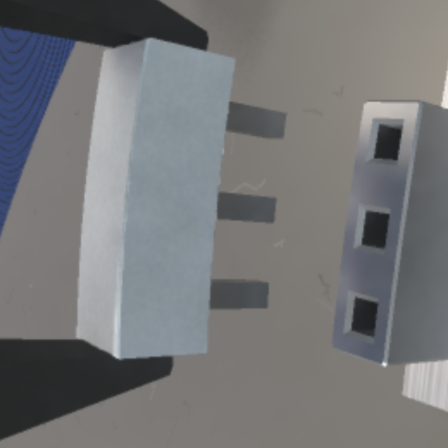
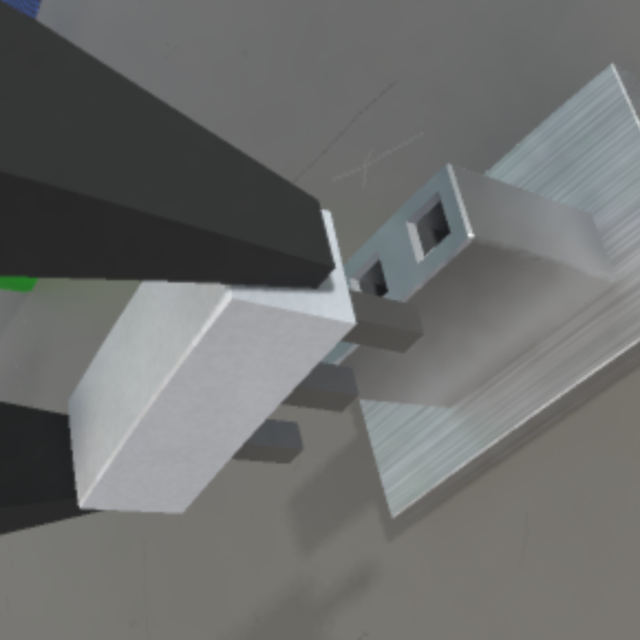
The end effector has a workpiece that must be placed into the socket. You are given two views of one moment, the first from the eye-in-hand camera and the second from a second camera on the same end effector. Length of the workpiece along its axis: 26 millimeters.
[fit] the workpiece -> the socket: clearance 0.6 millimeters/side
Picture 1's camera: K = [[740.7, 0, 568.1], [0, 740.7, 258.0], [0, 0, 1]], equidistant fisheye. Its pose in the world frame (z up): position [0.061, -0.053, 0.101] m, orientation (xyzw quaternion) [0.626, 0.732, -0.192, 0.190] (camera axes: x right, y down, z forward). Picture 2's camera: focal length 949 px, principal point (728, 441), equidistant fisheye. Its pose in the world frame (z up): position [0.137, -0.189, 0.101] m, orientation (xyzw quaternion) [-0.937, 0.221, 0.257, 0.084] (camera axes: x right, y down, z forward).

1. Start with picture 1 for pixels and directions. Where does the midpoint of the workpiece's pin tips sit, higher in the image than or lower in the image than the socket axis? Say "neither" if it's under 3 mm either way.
neither
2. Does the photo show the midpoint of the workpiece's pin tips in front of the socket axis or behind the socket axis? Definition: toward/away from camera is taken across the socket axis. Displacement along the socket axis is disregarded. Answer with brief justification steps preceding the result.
Picture 1: leading end at (267, 209), socket at (371, 229)
Picture 2: leading end at (346, 389), socket at (368, 284)
Let g be the gap along the axis, d the offset away from picture 1's camera, and s the offset downward in picture 1
s ≈ -1.2 mm
In picture 1 it looks 15.3 mm out along the axis: 0.73 g + 0.69 d + 0.01 s = 15.3
In picture 2 it looks 0.1 mm out along the axis: 0.81 g - 0.4 d - 0.43 s = 0.1
Solving: g = 6.9 mm, d = 14.9 mm
So: Behind
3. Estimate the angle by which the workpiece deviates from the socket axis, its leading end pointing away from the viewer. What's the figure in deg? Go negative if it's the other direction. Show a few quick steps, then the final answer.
Leading end at (267, 209)
20 mm back along its center line: (146, 199)
If it were straight, that would be at (144, 196)
The difference has a component of 2.3 px toward the viewer
At about 3.29 px/mm, that's 2.3 / 3.29 = 0.7 mm
Its tail end leans asin(0.7 / 20) = 2° that way, so its leading end points away from the viewer
So: 2
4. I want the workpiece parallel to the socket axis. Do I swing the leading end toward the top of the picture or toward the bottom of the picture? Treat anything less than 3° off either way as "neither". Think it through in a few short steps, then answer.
Leading end at (267, 209)
20 mm back along its center line: (146, 199)
If it were straight, that would be at (144, 196)
The difference has a component of 2.5 px toward the bottom of the picture
At about 8.03 px/mm, that's 2.5 / 8.03 = 0.3 mm
Its tail end leans asin(0.3 / 20) = 1° that way, so its leading end points toward the top of the picture
So: neither
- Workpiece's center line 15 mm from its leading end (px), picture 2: (230, 372)
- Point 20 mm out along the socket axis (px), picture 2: (227, 257)
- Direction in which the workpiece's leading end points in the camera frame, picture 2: [0.52, 0.08, 0.85]
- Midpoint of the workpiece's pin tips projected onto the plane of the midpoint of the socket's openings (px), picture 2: (394, 394)
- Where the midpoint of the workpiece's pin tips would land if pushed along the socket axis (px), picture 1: (304, 213)
